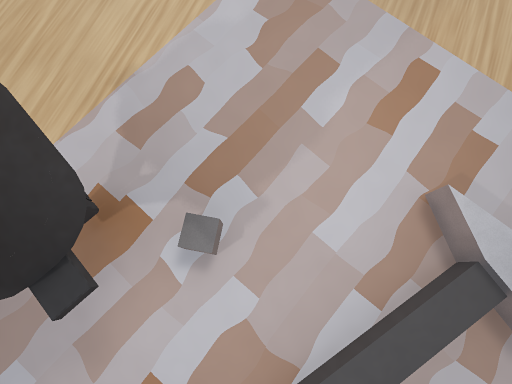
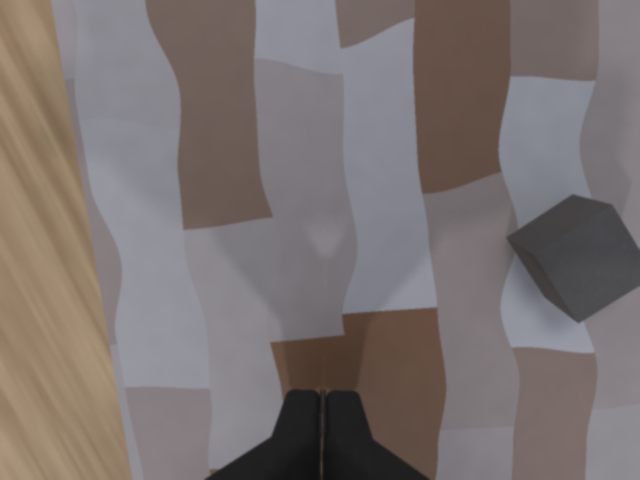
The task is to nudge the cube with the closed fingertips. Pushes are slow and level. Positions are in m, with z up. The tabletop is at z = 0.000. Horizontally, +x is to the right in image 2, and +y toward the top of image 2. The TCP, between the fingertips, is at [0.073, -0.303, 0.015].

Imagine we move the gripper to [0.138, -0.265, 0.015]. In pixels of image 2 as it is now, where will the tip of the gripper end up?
[593, 284]

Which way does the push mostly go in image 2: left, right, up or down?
right

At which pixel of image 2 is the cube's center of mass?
[575, 255]

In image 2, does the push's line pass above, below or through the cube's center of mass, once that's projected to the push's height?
Below it

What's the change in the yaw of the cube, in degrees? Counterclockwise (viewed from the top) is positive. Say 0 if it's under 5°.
54

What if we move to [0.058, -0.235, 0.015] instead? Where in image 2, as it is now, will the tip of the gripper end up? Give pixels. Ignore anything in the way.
[258, 158]

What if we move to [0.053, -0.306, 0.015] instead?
[243, 438]
